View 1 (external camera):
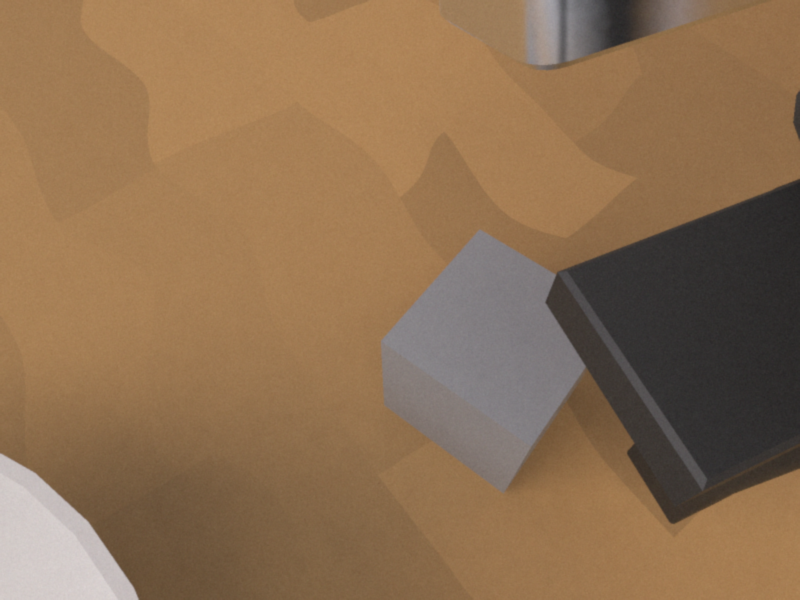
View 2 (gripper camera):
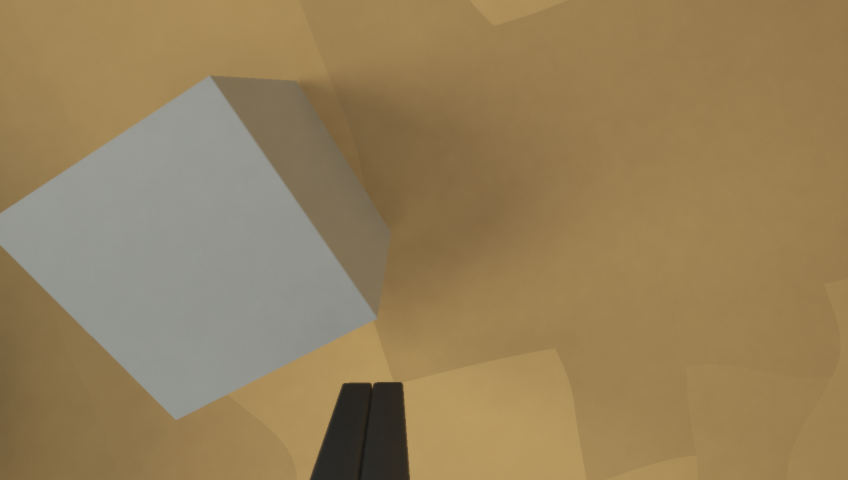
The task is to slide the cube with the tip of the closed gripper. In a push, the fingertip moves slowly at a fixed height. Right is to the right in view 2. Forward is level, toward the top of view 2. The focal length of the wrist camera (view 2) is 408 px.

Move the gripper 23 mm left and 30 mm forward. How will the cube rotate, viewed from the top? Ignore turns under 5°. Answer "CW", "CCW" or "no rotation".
CW

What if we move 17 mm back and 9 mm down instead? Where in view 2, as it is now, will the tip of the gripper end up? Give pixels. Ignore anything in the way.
(379, 440)
